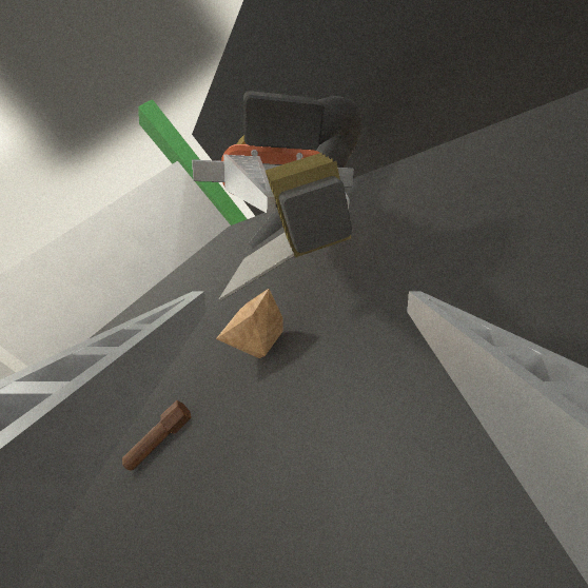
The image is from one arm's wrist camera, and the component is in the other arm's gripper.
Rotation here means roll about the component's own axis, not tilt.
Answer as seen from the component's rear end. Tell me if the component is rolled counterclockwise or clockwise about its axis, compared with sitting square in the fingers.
clockwise

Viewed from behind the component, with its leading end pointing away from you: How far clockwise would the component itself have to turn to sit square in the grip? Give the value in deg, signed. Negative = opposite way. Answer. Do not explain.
-19

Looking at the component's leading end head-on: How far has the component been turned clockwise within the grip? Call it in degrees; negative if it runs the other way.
-19
